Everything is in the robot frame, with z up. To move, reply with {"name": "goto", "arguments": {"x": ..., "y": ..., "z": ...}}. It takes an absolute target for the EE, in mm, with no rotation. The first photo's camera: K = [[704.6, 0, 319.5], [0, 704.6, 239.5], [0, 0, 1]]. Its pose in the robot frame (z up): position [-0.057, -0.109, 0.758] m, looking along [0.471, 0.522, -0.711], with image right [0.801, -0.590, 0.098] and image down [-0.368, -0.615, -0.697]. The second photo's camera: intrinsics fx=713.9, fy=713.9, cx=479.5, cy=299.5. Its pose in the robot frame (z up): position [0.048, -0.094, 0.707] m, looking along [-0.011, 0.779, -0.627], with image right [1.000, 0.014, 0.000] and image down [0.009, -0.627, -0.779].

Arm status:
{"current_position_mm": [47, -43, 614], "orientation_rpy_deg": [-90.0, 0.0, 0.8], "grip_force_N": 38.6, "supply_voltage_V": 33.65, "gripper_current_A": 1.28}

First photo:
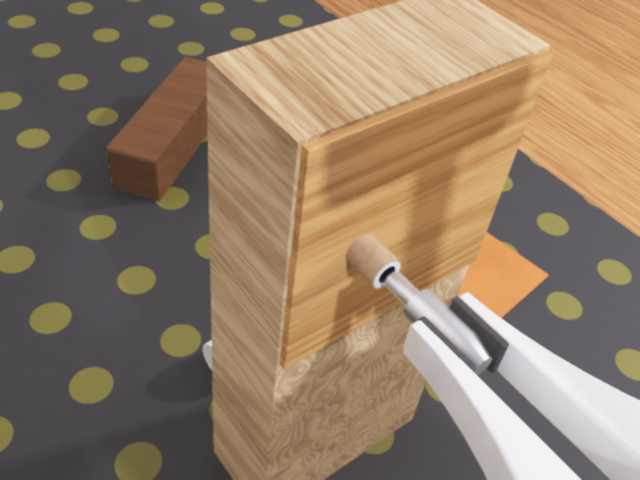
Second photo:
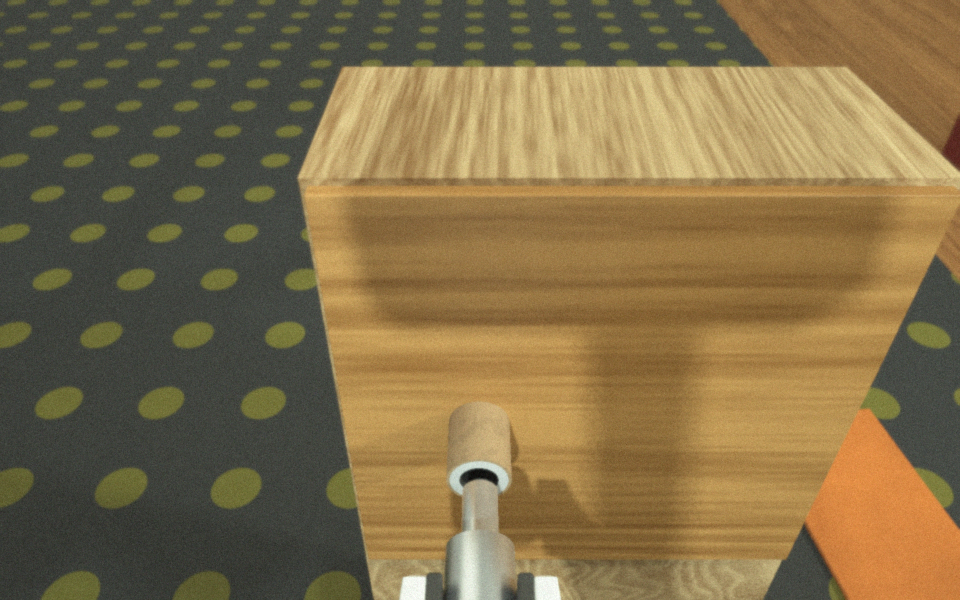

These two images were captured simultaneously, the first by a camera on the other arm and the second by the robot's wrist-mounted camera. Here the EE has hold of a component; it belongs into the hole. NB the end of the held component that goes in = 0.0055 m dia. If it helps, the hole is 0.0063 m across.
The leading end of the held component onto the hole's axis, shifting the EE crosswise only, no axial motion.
{"name": "goto", "arguments": {"x": 47, "y": -43, "z": 614}}
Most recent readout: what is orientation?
[-90.0, 0.0, 0.8]
